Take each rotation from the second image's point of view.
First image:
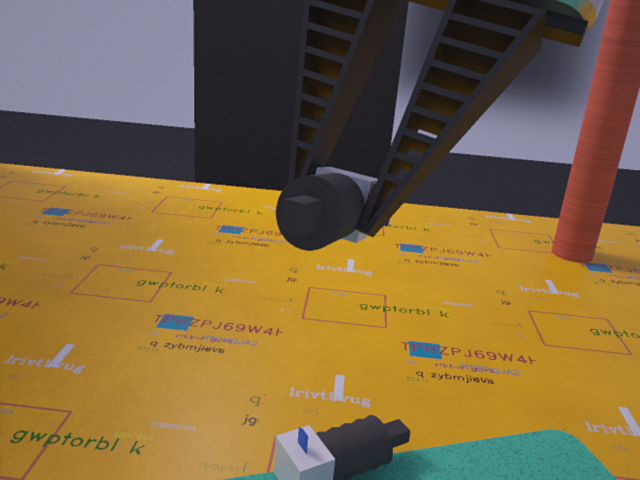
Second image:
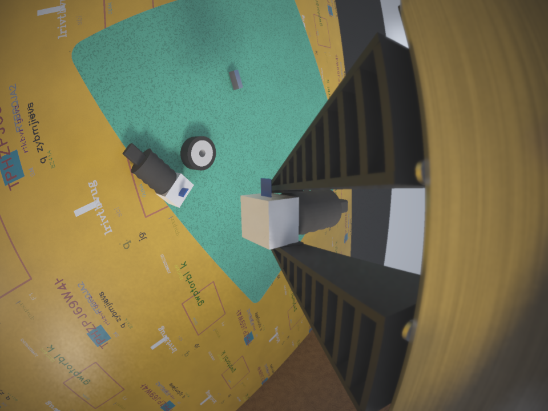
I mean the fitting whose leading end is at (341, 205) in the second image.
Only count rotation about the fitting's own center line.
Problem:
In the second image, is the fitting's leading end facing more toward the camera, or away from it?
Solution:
away
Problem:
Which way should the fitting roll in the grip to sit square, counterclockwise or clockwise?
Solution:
counterclockwise
